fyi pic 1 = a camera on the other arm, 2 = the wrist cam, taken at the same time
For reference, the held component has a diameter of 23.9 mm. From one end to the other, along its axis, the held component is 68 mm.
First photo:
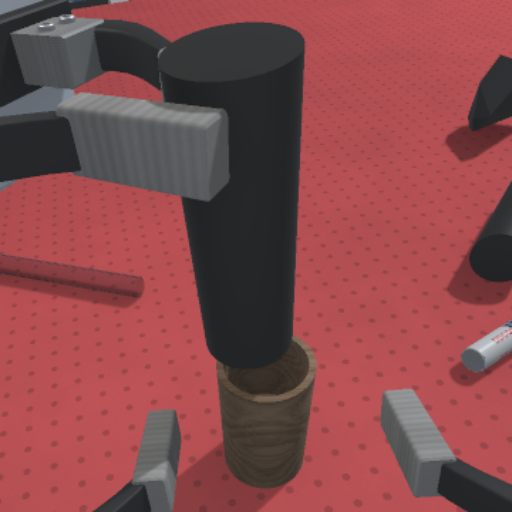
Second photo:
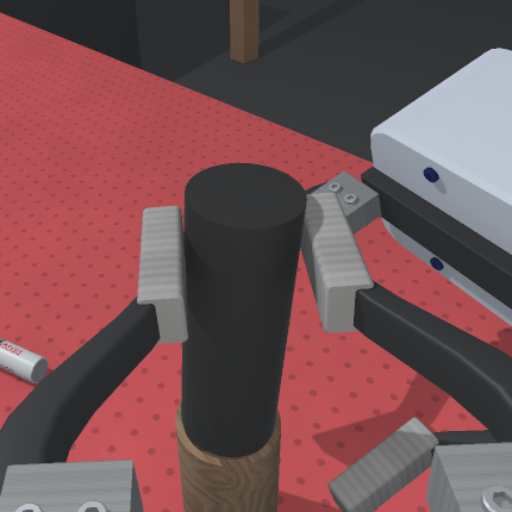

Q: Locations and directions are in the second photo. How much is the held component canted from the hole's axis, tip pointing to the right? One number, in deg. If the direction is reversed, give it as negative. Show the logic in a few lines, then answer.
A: Tip at [227, 415]
50 mm back along its center line: [239, 263]
If it were straight, that would be at [223, 263]
The difference has a component of 15.6 px to the right
At about 4.73 px/mm, that's 15.6 / 4.73 = 3.3 mm
Its rear end leans asin(3.3 / 50) = 4° that way, so its tip points to the left
So: -4

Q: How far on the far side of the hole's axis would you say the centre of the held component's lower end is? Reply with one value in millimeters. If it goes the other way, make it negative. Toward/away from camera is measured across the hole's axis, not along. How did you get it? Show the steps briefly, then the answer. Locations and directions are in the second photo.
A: The second photo: tip at [227, 415], hole at [227, 419]
The first photo: tip at [248, 335], hole at [265, 363]
Let g be the gap along the axis, d the offset away from the second photo's camera, and s the offset to the right in the second photo
s ≈ 0.0 mm
In the second photo it looks 0.9 mm out along the axis: 0.61 g + 0.79 d = 0.9
In the first photo it looks 7.5 mm out along the axis: 0.68 g - 0.32 d - 0.66 s = 7.5
Solving: g = 8.5 mm, d = -5.4 mm
So: -5.4

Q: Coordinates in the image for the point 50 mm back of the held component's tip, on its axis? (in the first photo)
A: [237, 158]

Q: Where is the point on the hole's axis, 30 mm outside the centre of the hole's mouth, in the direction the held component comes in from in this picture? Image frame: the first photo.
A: [267, 276]

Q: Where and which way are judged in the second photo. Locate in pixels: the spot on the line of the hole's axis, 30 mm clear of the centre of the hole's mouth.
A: [225, 340]

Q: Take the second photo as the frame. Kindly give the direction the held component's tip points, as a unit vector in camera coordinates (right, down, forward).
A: [0.02, 0.84, 0.54]

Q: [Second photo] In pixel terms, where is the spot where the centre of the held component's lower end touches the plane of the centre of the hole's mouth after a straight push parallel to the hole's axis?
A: [228, 436]

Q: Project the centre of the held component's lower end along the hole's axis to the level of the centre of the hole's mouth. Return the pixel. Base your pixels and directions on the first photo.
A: [249, 357]
